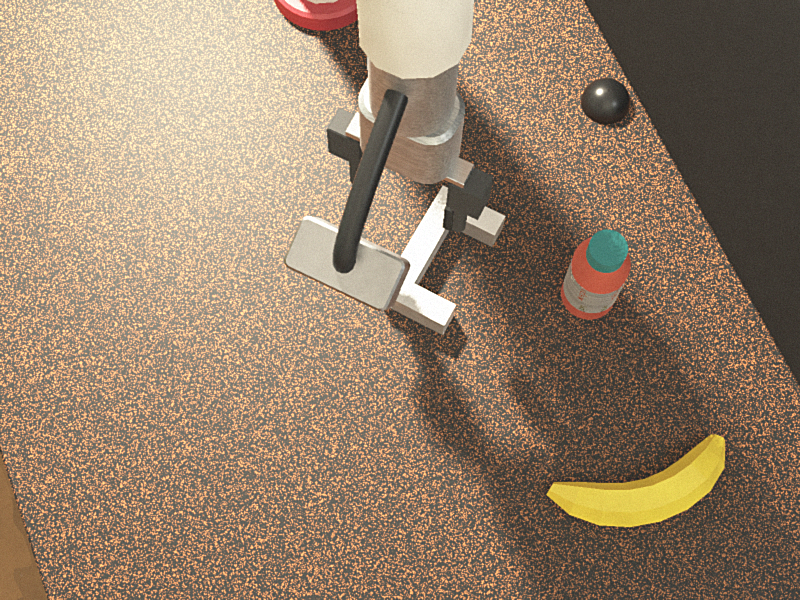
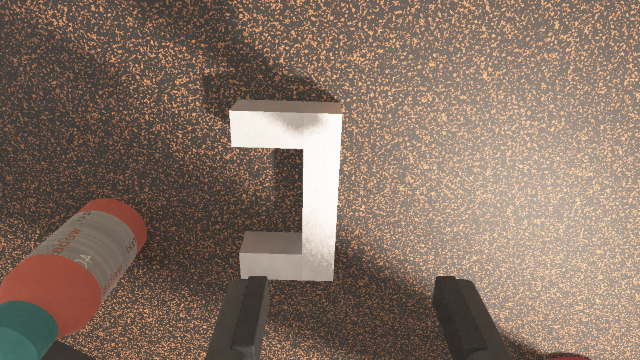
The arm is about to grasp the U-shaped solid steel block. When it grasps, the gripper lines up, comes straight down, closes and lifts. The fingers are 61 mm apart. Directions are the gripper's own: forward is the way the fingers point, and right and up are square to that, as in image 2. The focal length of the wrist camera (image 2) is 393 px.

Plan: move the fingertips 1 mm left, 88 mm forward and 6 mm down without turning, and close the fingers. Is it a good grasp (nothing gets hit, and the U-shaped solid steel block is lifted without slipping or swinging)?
Yes

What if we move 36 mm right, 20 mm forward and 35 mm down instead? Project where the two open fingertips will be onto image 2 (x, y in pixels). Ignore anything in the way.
(358, 320) and (493, 320)

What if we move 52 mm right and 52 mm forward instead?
(388, 217) and (513, 217)

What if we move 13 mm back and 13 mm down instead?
(266, 344) and (438, 344)
